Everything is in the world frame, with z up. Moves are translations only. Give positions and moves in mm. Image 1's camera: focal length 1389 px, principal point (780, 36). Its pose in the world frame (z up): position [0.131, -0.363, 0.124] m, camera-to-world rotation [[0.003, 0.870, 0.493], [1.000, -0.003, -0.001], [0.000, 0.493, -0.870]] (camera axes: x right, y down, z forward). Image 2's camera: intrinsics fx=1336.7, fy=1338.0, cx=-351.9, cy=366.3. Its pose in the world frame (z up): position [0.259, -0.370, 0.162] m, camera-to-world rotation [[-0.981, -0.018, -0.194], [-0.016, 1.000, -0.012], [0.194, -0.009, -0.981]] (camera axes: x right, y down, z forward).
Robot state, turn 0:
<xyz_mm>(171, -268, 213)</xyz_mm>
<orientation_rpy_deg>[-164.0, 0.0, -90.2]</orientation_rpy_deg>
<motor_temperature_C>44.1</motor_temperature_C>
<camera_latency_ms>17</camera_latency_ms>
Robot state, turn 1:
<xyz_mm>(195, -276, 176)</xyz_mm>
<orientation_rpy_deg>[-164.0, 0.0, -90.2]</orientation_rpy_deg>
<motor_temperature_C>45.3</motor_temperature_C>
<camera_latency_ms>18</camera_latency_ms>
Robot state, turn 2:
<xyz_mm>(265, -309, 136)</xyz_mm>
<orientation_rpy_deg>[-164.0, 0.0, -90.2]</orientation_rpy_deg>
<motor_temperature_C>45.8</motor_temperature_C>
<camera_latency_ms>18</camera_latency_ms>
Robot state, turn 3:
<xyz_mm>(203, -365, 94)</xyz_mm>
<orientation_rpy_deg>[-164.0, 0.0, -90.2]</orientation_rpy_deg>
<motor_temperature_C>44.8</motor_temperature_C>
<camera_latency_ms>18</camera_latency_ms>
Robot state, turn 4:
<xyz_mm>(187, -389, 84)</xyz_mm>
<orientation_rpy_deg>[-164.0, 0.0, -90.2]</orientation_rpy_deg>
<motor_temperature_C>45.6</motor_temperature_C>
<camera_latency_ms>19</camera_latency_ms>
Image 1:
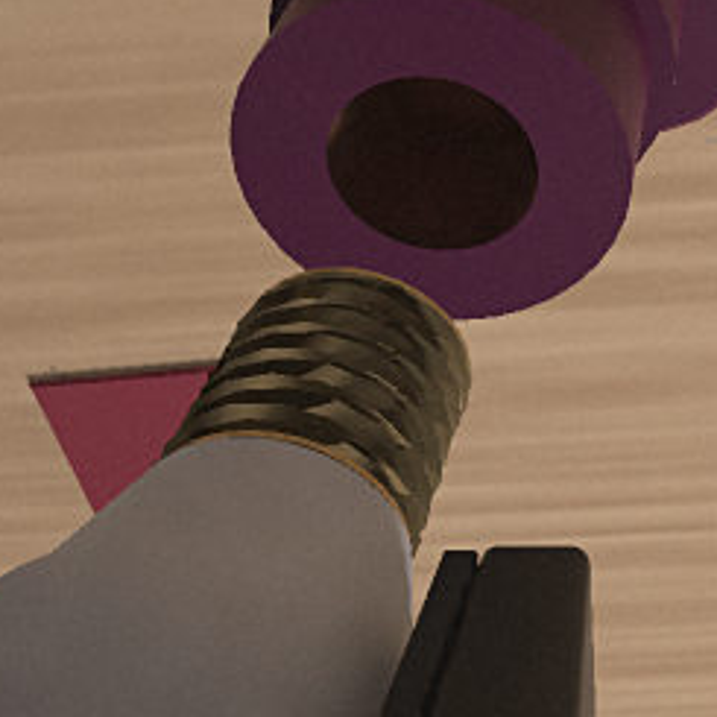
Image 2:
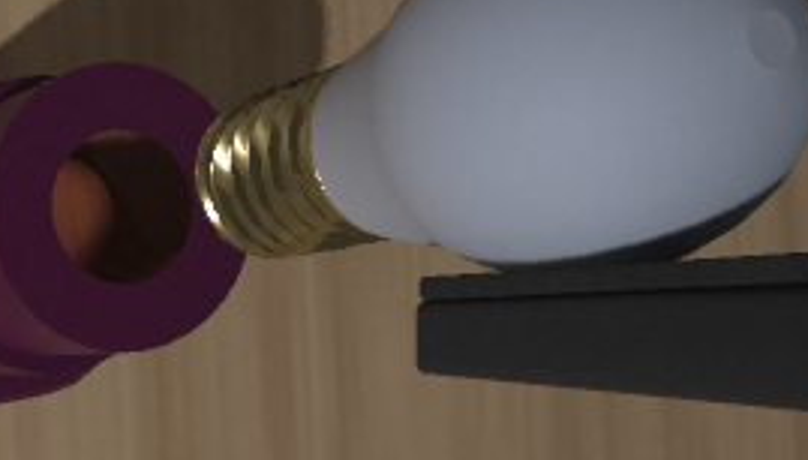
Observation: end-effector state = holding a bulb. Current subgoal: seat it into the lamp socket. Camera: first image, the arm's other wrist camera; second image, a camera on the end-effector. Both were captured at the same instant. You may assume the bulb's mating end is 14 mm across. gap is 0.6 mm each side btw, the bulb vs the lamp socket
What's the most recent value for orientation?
[-164.0, 0.0, -90.2]

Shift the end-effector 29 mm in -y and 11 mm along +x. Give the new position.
(198, -418, 84)

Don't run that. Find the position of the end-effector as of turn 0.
(171, -268, 213)

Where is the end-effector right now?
(187, -389, 84)
